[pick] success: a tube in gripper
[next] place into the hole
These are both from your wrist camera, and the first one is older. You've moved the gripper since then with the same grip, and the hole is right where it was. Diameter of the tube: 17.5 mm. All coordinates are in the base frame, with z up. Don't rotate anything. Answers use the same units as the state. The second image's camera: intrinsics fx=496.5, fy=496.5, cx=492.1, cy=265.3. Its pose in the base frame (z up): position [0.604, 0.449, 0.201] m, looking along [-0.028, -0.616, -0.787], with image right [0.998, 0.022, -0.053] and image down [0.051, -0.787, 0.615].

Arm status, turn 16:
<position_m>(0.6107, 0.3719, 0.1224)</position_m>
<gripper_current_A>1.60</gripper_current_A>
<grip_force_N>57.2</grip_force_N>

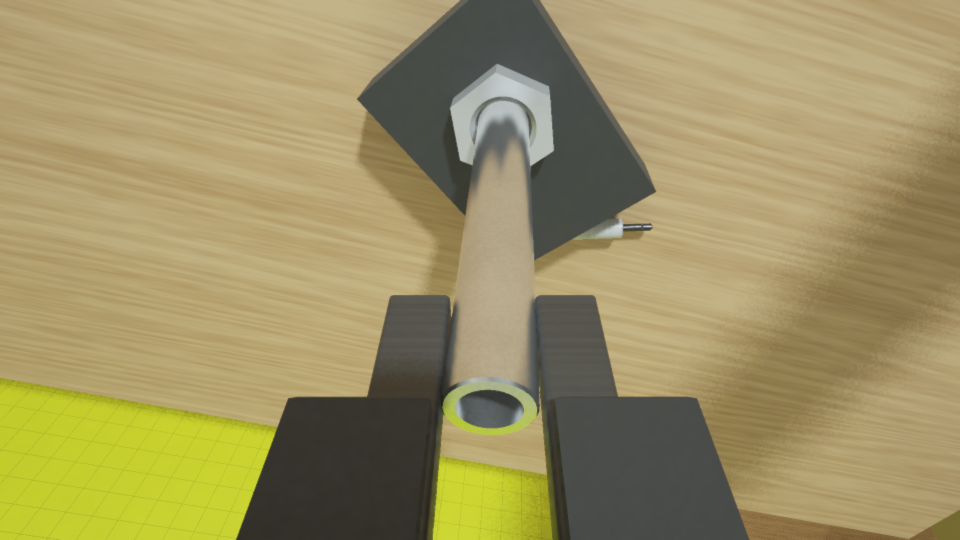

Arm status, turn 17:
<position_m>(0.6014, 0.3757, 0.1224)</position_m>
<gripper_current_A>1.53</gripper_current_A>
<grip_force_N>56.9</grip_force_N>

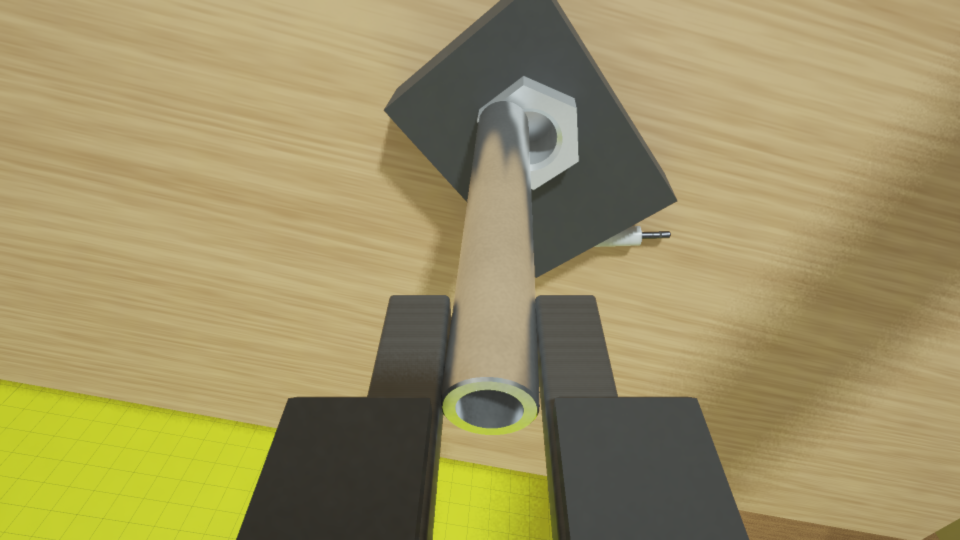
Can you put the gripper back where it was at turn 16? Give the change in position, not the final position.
(0.0093, -0.0038, 0.0000)

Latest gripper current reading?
1.53 A
